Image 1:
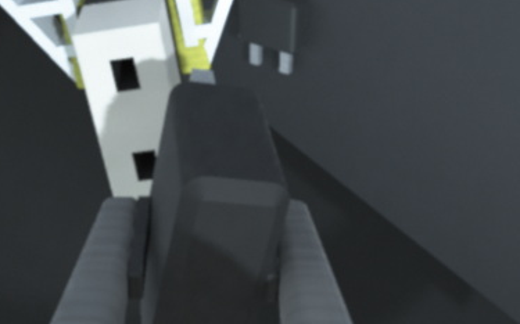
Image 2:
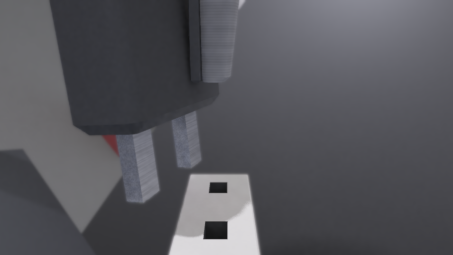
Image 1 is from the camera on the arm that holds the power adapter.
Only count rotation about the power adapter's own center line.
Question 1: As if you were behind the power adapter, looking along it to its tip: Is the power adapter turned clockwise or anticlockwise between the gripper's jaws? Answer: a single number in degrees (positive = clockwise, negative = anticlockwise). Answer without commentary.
10
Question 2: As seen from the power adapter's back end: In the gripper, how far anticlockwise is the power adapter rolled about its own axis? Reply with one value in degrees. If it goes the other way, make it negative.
-10
